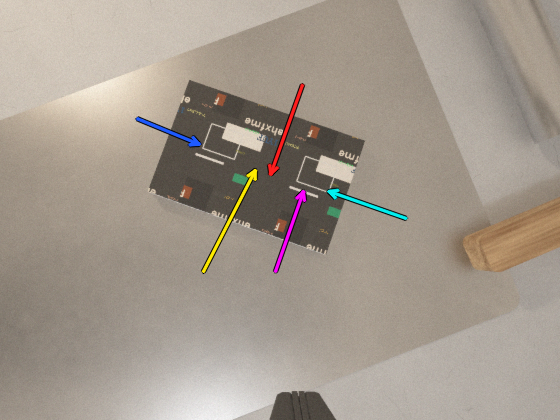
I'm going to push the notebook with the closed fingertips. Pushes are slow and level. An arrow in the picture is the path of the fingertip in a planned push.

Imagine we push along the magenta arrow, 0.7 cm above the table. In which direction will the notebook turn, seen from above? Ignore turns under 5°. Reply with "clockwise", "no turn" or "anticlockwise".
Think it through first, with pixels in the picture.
The push goes from [275, 271] to [303, 191].
In the picture, it goes mostly up.
The center of mass is at [256, 167].
The push's line passes right of the center of mass.
Pushing up, right of the center of mass, turns it counterclockwise.
Answer: anticlockwise
